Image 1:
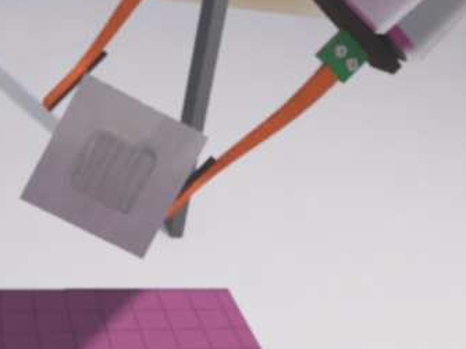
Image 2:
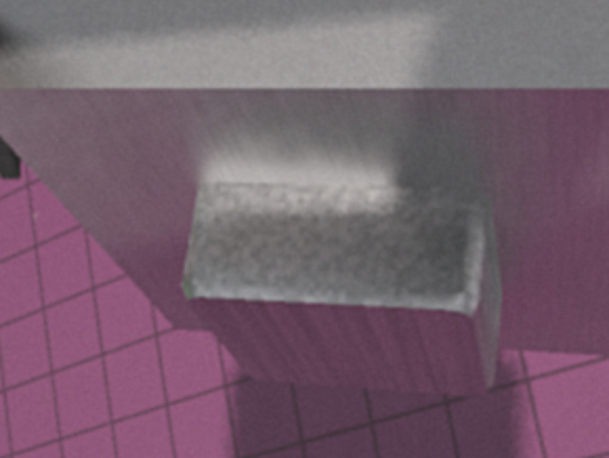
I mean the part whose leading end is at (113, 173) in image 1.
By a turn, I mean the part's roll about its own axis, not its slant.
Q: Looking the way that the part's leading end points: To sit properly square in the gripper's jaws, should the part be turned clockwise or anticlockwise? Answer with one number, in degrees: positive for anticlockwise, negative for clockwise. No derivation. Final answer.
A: +17.2

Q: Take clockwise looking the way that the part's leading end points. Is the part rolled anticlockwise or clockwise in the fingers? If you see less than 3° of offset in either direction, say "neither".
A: Clockwise

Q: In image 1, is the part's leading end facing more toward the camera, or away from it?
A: Toward

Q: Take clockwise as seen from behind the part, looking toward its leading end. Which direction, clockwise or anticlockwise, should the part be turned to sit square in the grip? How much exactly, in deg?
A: Anticlockwise, 17.2°
